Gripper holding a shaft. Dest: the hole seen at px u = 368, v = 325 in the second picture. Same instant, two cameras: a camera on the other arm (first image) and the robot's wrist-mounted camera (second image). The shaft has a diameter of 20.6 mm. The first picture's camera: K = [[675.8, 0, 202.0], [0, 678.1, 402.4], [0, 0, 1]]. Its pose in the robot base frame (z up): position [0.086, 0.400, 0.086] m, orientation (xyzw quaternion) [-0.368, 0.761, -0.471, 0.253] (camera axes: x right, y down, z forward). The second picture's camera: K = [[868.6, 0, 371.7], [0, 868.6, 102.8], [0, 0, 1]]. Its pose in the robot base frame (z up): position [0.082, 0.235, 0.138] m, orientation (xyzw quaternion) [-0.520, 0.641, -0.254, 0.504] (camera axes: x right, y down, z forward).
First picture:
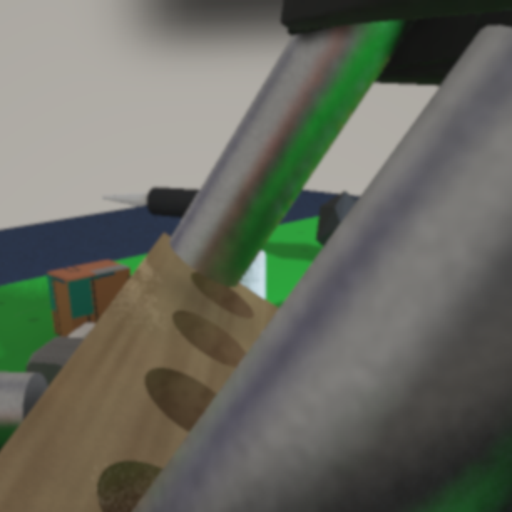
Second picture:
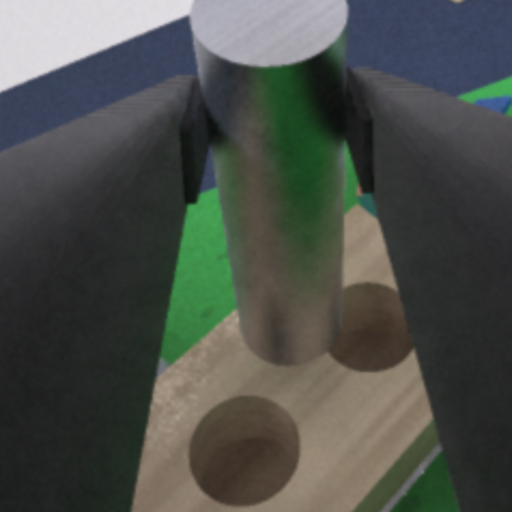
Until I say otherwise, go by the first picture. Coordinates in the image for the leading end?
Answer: [204, 262]
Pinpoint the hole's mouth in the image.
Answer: [222, 294]
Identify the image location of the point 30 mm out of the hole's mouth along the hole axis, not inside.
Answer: [285, 201]
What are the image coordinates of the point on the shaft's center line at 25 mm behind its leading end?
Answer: [259, 175]
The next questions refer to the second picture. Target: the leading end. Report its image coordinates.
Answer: [291, 318]
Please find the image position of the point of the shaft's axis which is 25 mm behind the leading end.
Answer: [286, 249]
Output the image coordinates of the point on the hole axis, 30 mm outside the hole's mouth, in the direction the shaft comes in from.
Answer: [376, 245]
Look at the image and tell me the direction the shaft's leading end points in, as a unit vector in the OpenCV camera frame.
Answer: [-0.03, 0.68, 0.74]
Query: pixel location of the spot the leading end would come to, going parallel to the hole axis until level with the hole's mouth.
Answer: [291, 338]
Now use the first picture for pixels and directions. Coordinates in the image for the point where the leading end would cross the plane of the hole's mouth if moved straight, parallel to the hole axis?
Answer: [187, 288]
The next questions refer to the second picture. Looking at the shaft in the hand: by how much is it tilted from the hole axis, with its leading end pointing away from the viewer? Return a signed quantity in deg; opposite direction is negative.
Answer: 0
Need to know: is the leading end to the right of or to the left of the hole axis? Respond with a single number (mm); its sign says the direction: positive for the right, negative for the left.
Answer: -16
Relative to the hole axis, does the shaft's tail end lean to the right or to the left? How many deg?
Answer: Left, 1 degree
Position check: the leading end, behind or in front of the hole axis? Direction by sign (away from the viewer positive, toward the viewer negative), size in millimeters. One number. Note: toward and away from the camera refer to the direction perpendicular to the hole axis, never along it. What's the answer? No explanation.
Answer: -3
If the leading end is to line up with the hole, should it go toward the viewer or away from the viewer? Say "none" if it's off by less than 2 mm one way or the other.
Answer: Away
